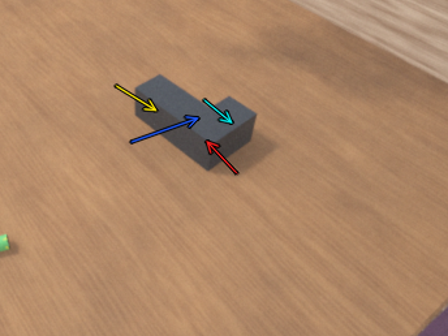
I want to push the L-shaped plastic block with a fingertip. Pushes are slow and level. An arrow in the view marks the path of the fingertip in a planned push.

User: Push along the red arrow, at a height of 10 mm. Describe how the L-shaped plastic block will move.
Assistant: It slides along with almost no turn.
